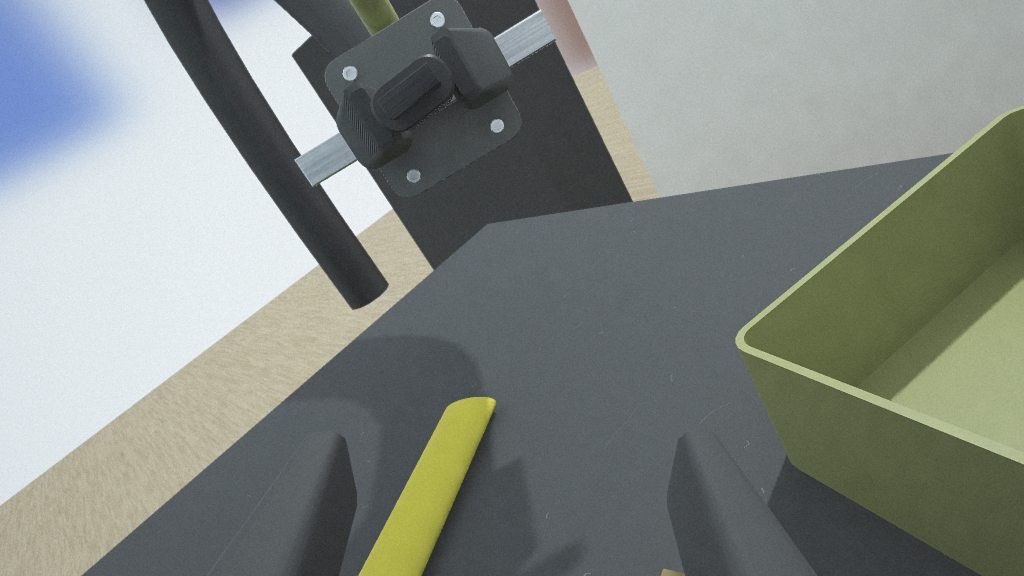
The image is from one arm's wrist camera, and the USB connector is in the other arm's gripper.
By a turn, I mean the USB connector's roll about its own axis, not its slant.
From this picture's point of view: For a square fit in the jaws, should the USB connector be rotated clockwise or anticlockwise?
Clockwise
